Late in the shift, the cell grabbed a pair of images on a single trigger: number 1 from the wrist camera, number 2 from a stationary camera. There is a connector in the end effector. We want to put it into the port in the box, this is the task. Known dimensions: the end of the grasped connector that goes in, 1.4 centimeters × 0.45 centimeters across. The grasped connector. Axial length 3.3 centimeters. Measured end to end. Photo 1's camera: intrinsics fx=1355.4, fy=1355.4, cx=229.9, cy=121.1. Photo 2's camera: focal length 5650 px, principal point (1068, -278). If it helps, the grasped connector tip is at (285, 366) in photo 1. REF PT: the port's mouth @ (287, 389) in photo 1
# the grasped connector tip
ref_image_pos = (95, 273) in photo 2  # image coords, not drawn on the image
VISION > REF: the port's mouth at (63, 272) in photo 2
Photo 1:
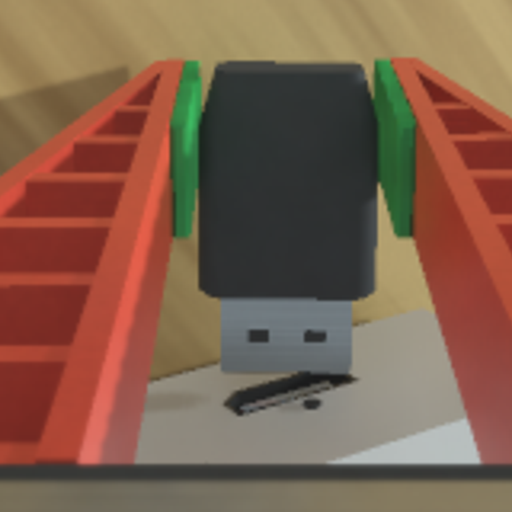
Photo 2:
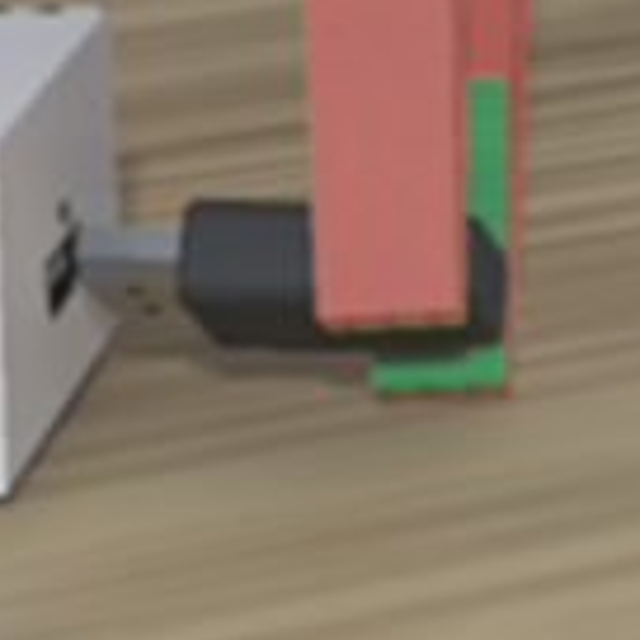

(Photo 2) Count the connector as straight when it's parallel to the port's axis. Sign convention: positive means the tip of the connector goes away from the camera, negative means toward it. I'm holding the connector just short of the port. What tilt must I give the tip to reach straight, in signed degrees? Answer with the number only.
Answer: -4
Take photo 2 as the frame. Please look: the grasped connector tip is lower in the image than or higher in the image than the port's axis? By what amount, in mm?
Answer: 0 mm
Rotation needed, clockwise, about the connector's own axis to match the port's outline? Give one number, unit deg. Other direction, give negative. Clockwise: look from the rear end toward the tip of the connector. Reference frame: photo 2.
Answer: -30
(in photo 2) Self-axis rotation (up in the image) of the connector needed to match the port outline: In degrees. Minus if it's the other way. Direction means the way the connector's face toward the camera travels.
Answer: -30
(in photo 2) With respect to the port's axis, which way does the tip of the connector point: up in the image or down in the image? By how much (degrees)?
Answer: 1° up
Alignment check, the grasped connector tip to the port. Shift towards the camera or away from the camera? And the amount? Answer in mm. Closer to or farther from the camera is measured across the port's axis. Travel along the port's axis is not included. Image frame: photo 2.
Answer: 0 mm
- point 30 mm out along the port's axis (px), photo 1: (271, 123)
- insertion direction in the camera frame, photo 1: [0.06, 0.97, 0.22]
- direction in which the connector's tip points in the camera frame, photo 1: [0.00, 0.98, 0.19]
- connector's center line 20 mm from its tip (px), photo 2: (333, 277)
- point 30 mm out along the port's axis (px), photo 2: (425, 271)
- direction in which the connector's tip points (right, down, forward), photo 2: [-1.00, -0.01, 0.09]
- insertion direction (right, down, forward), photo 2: [-1.00, 0.00, 0.01]
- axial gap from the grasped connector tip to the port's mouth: 3 mm
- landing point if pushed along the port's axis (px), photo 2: (63, 273)
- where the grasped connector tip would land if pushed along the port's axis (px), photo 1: (286, 388)
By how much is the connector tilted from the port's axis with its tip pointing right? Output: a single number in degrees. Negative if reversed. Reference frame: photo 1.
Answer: -4
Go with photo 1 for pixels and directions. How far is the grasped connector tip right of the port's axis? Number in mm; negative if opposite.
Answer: 0
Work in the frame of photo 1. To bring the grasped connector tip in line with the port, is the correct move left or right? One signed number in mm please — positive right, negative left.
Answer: 0
